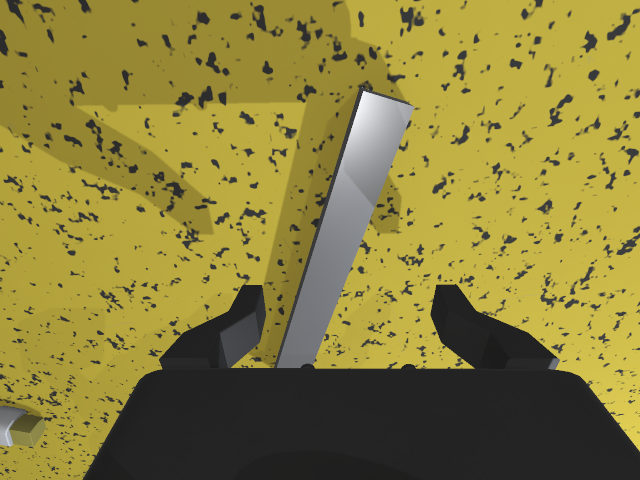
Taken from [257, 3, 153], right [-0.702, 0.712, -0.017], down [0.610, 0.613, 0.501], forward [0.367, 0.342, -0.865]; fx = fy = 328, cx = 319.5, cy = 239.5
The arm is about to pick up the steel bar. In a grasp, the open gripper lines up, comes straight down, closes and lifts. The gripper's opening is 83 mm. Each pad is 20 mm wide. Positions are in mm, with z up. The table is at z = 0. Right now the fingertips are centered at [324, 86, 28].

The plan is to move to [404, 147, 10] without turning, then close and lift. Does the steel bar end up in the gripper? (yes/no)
no

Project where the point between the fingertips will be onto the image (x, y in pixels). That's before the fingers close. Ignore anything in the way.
[322, 394]

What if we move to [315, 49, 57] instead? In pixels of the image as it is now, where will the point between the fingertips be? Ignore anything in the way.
[302, 283]

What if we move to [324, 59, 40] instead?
[307, 286]

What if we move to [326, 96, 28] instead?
[358, 312]
